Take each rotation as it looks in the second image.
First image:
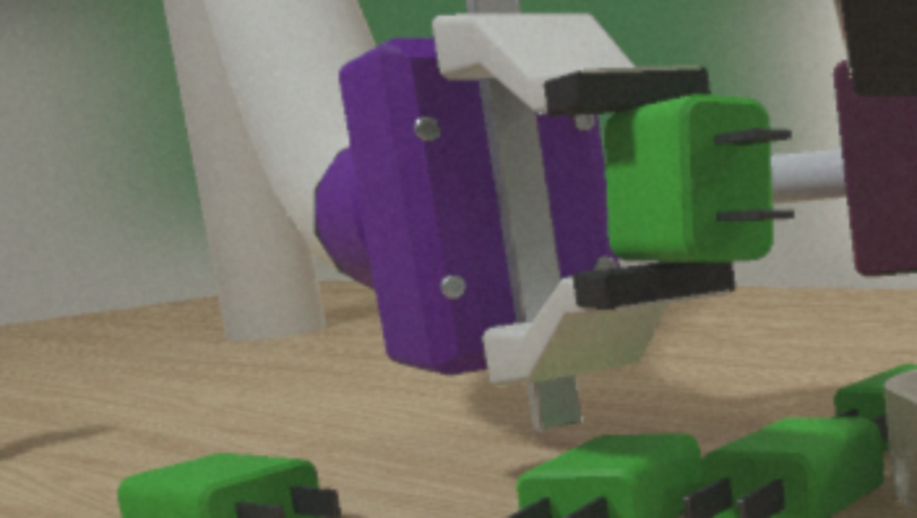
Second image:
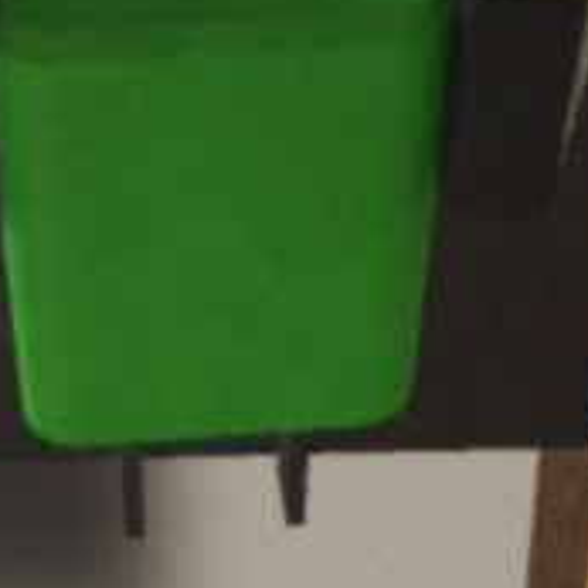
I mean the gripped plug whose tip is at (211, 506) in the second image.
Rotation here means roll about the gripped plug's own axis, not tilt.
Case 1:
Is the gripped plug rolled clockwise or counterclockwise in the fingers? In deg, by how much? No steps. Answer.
Counterclockwise, 6°
